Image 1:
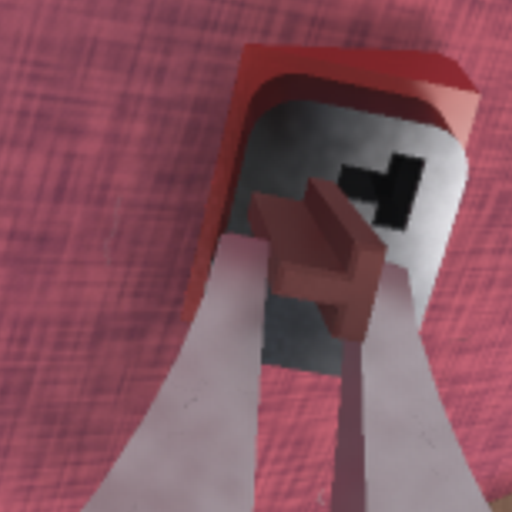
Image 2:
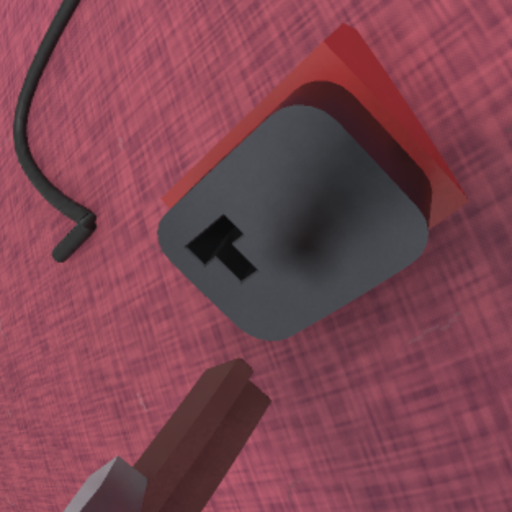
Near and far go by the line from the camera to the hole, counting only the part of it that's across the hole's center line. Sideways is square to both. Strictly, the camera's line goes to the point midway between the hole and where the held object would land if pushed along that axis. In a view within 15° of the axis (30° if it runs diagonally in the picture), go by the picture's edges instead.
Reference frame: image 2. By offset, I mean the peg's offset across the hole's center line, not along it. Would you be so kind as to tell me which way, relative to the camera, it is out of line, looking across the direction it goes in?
Away from the camera

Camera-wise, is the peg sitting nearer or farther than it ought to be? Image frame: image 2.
farther

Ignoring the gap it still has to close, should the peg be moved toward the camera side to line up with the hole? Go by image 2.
Yes

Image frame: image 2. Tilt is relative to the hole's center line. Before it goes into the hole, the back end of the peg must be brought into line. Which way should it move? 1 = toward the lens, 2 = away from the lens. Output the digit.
1

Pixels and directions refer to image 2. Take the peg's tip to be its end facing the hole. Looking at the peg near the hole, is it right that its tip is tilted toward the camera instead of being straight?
Yes

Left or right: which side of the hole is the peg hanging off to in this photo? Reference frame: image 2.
right

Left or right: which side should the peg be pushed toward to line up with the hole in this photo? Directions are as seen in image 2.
left

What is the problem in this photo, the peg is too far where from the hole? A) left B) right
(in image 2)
B

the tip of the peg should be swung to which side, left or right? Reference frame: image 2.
left

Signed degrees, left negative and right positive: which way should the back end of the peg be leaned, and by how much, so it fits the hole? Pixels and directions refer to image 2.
+4°

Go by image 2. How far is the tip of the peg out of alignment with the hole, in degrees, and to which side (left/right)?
4 degrees, right
